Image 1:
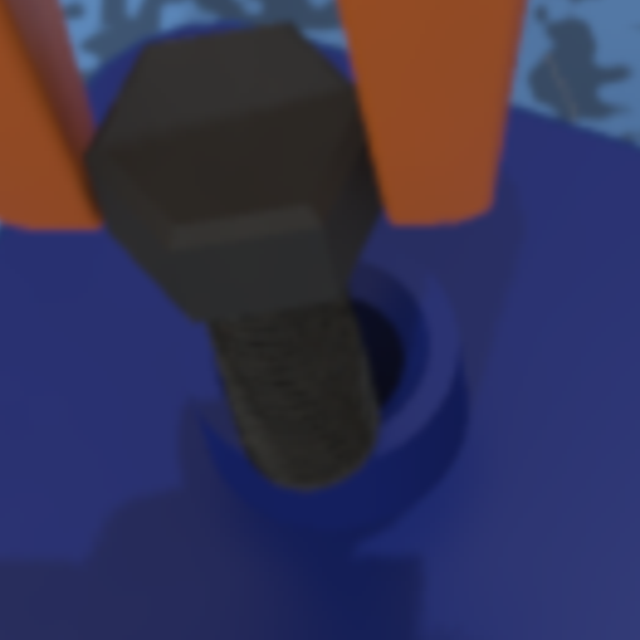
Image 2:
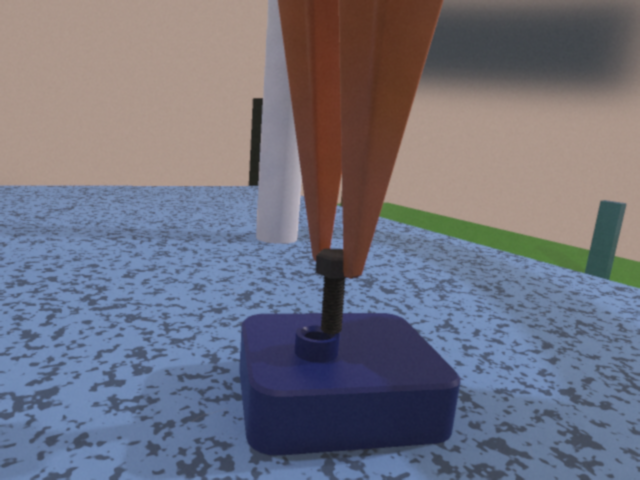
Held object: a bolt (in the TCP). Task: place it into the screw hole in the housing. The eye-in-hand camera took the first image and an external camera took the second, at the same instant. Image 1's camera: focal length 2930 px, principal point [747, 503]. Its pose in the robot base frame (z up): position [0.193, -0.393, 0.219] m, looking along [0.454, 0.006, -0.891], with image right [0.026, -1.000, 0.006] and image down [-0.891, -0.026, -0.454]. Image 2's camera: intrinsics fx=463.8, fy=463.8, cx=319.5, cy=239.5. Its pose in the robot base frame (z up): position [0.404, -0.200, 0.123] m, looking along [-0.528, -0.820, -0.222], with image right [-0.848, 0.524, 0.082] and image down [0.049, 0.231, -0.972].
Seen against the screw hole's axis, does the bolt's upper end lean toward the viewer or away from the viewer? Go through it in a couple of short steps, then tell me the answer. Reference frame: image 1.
Bottom at [310, 433]
30 mm back along its center line: [245, 185]
If it were straight, that would be at [249, 200]
The difference has a component of 15.6 px away from the viewer
At about 13.59 px/mm, that's 15.6 / 13.59 = 1.1 mm
Its upper end leans asin(1.1 / 30) = 2° that way, so its bottom points toward the viewer
Final answer: away
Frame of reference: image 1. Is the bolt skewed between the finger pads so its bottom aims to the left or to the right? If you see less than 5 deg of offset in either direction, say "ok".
ok
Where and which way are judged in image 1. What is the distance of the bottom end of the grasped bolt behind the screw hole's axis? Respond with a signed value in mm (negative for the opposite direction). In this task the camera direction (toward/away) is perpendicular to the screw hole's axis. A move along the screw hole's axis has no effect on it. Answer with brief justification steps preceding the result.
Image 1: bottom at [310, 433], screw hole at [321, 348]
Image 2: bottom at [331, 329], screw hole at [317, 332]
Let g be the gap along the axis, d the offset away from image 1's camera, and s the offset to the right in image 1
s ≈ -2.2 mm
In image 1 it looks -5.6 mm out along the axis: 0.51 g + 0.86 d + 0.01 s = -5.6
In image 2 it looks 1.9 mm out along the axis: 0.91 g - 0.32 d + 0.26 s = 1.9
Solving: g = 0.4 mm, d = -6.7 mm
Final answer: -6.7
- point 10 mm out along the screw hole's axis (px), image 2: [319, 311]
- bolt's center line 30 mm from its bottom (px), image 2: [335, 266]
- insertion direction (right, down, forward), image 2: [-0.08, 0.97, 0.22]
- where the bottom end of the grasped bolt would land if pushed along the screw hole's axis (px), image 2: [331, 330]
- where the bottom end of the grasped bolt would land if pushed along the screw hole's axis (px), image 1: [311, 435]
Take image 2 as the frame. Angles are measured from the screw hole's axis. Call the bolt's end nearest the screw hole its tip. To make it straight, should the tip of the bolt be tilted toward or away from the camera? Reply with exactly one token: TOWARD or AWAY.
TOWARD
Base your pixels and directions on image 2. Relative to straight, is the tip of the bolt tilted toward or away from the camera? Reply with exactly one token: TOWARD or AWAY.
AWAY
